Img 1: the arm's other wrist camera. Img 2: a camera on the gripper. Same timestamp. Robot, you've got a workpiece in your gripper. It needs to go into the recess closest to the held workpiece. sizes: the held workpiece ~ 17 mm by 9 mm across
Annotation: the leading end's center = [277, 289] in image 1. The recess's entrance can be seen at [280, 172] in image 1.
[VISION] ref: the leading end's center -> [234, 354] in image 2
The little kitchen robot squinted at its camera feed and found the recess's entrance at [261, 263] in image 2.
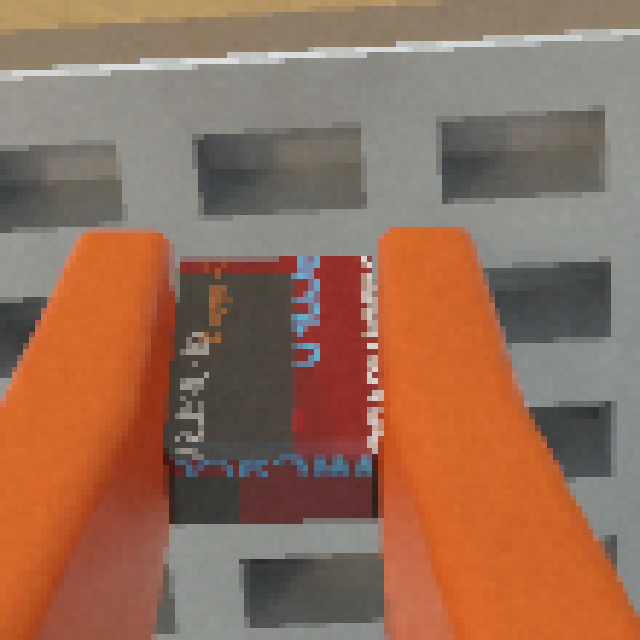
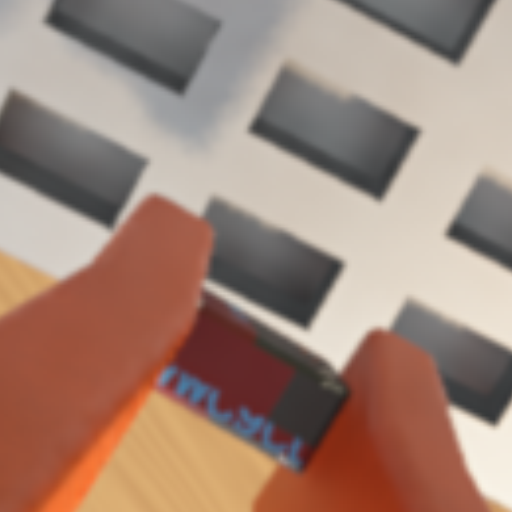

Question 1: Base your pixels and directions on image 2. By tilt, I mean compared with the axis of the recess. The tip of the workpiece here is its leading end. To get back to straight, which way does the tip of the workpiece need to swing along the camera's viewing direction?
Toward the camera
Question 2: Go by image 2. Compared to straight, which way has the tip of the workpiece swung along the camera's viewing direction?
Away from the camera
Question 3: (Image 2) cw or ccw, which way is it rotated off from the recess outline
cw
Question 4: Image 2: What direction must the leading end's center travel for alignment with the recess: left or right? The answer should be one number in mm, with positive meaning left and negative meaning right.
-1.7
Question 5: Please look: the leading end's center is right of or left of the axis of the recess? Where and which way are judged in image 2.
left
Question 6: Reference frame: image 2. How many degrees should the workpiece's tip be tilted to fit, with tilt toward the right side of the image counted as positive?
4°
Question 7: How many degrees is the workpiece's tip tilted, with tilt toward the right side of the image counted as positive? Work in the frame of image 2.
-4°
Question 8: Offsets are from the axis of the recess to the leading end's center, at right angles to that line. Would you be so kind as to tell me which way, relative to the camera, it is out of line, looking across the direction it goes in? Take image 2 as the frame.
Away from the camera
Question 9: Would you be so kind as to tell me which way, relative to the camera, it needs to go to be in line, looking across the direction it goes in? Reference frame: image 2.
Toward the camera
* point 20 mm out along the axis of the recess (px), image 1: [273, 265]
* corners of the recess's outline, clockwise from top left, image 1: [192, 135], [360, 124], [366, 207], [201, 218]
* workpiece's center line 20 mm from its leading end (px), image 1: [274, 461]
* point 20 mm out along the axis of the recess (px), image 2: [255, 315]
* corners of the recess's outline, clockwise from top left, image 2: [213, 192], [347, 262], [307, 332], [174, 264]
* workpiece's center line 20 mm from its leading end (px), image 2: [246, 384]
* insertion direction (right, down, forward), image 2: [0.00, -0.32, 0.95]
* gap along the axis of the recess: 28.6 mm
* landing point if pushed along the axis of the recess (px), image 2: [245, 276]
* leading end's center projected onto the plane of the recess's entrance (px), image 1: [287, 152]
